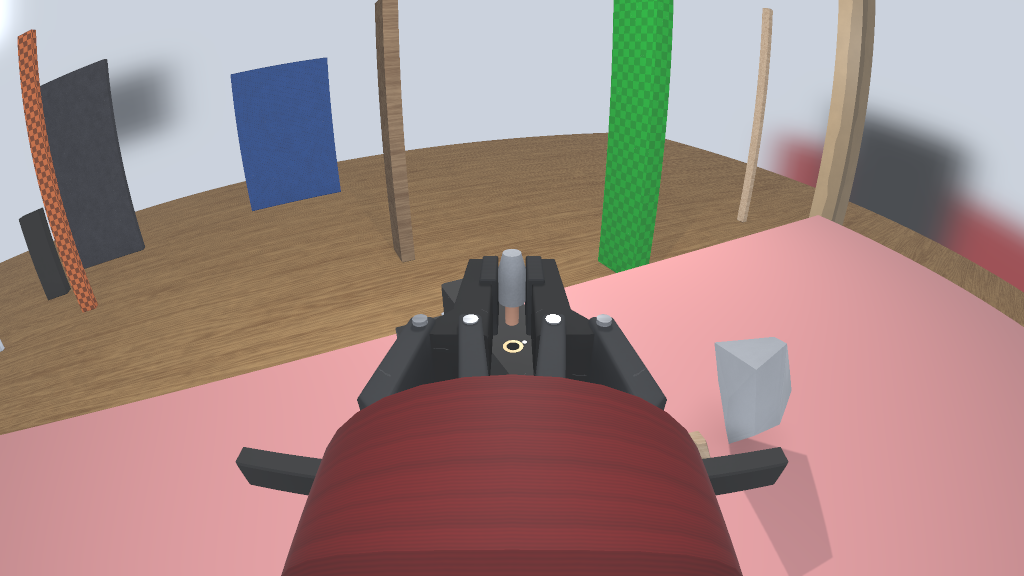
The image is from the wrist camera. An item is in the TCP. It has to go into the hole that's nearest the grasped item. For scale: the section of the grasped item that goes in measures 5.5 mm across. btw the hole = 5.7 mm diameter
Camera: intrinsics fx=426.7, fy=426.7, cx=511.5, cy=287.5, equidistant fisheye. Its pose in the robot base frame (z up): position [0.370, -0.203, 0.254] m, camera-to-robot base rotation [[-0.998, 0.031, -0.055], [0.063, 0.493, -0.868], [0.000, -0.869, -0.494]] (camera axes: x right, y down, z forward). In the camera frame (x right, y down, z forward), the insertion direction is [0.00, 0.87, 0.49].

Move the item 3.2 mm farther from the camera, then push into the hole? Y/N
Yes. It's already straight, so go ahead.
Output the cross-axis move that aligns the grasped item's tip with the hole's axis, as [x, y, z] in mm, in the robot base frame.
[-0.7, -3.2, 0.0]
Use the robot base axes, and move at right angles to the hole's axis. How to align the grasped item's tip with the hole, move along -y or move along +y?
-y
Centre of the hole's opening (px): x=513, y=346
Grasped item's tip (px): x=511, y=323
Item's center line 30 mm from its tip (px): x=511, y=256
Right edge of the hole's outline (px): x=519, y=346
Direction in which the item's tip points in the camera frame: [0.00, 0.87, 0.49]
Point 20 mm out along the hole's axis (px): x=513, y=307
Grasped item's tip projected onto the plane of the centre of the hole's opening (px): x=511, y=350
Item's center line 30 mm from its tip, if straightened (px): x=511, y=256
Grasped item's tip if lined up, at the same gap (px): x=513, y=318
